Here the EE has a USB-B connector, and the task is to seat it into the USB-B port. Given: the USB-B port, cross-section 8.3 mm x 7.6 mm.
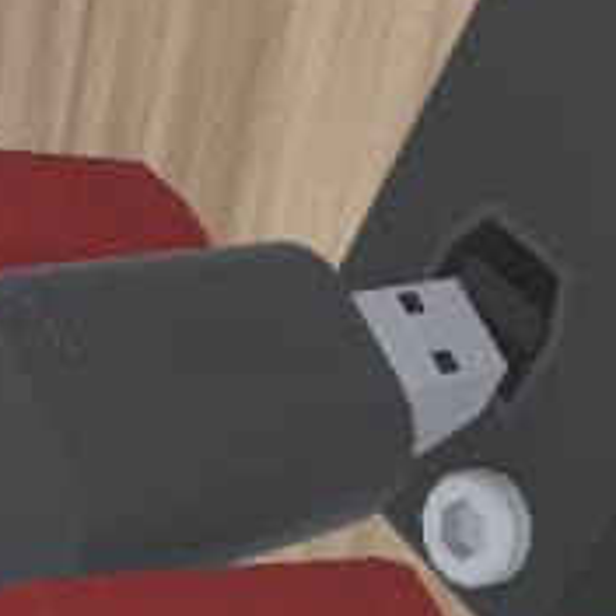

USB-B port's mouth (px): x=492, y=302
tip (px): x=435, y=357
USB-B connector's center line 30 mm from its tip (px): x=63, y=435
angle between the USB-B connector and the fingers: 18.4°
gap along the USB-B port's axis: 2.7 mm
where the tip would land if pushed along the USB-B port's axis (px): x=467, y=354
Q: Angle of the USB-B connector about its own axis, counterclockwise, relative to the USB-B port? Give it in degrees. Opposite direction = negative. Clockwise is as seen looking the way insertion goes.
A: -21.4
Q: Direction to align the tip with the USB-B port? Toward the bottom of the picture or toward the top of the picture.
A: up
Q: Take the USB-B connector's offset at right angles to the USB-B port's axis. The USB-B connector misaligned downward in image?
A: Yes
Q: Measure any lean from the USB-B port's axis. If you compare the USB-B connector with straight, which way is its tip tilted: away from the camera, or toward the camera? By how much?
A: Away from the camera, 9.3 degrees
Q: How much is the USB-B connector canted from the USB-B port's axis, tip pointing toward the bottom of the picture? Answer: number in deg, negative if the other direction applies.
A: -3.6
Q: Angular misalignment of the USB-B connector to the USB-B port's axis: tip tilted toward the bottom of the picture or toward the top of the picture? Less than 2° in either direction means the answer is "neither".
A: up
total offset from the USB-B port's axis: 3.4 mm
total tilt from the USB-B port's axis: 10.0°
